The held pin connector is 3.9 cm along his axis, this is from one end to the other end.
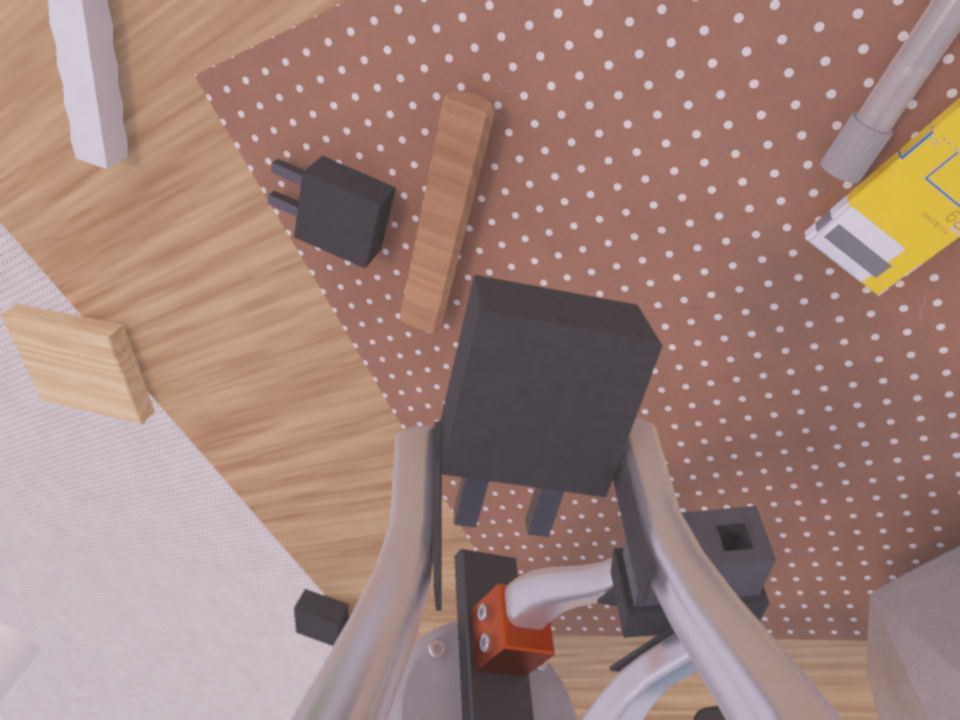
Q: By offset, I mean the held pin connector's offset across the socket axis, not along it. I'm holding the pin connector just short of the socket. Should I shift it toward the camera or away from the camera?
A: I should shift it away from the camera.
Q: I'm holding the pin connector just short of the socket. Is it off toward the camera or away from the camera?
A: It's off toward the camera.
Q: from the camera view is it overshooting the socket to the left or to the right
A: to the left
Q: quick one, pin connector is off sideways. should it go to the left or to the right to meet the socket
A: to the right
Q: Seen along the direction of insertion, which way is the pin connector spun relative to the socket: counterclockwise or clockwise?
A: It's spun clockwise.
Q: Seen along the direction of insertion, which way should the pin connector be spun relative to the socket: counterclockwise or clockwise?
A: It should be spun counterclockwise.
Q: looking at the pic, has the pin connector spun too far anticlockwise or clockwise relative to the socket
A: clockwise
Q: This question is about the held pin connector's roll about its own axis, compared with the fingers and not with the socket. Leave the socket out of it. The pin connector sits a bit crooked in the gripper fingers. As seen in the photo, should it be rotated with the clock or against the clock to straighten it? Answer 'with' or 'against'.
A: with
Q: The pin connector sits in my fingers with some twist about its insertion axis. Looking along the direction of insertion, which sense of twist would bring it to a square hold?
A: Clockwise
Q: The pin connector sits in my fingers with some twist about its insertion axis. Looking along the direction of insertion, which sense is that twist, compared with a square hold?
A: Counterclockwise
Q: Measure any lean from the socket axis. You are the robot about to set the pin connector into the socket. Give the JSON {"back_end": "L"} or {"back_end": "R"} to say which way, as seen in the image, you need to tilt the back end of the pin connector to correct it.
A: {"back_end": "L"}
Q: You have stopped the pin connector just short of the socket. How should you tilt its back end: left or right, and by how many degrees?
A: Left, 11°
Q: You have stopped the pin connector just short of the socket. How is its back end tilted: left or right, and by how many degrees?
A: Right, 11°
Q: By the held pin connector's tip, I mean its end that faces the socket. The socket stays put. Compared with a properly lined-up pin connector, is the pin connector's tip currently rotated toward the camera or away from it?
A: The tip is rotated 24° toward the camera.
